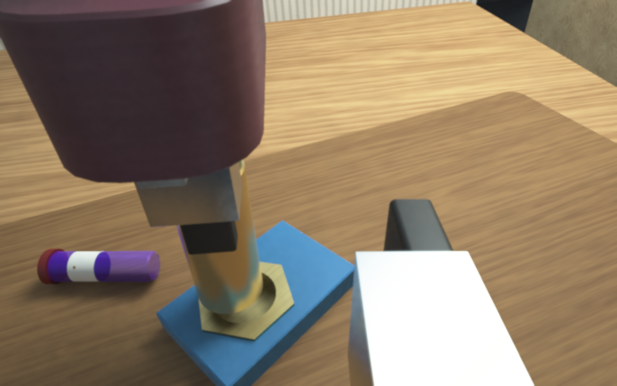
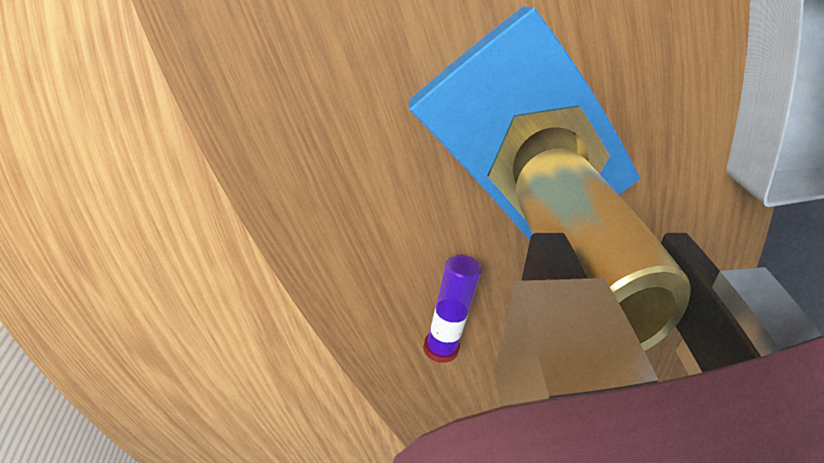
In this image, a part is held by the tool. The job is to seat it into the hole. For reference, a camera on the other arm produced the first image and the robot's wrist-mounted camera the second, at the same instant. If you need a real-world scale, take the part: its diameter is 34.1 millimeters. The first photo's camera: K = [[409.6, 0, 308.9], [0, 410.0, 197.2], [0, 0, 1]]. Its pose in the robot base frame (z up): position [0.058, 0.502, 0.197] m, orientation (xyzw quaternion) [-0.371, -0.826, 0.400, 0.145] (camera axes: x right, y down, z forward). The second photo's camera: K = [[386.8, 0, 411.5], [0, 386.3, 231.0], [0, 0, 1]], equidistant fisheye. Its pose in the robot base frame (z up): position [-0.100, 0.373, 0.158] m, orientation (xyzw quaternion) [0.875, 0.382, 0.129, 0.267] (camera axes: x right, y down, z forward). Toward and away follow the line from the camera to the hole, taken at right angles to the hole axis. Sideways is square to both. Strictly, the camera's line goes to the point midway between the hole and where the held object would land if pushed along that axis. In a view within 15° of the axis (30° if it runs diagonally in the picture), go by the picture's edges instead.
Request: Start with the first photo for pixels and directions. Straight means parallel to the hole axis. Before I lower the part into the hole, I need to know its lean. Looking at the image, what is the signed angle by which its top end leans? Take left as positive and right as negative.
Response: -1.8°
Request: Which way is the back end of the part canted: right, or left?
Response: It's canted right.
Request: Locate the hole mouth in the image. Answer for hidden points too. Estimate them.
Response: (244, 295)
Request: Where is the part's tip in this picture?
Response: (230, 286)
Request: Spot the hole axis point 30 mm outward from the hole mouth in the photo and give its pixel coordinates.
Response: (234, 257)
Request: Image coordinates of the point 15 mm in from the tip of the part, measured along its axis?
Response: (226, 267)
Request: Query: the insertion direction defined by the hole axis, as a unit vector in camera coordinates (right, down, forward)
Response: [0.06, 0.77, 0.64]
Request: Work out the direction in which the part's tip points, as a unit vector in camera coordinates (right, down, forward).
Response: [0.03, 0.78, 0.62]
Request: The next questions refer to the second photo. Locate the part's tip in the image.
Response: (555, 186)
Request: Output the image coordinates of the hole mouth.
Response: (551, 165)
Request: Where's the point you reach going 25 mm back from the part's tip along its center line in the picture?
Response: (576, 218)
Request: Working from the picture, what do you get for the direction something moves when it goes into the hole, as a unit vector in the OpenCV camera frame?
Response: [-0.02, -0.57, 0.82]
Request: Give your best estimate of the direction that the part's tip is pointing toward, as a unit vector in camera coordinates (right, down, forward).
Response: [0.00, -0.54, 0.84]
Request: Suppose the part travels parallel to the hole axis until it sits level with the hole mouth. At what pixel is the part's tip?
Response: (549, 178)
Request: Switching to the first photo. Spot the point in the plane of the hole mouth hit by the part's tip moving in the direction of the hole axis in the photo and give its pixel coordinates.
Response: (233, 295)
